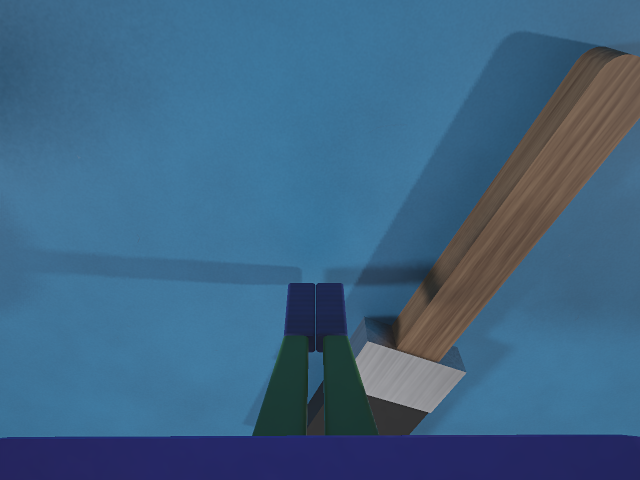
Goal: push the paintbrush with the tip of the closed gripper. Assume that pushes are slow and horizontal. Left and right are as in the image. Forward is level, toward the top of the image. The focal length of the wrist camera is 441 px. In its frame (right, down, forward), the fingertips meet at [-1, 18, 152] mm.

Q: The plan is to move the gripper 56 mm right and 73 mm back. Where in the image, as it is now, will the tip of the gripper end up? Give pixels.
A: [445, 422]

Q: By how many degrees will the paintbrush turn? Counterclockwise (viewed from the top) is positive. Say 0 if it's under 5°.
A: 28

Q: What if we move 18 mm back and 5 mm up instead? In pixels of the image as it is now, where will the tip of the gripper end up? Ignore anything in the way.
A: [316, 338]
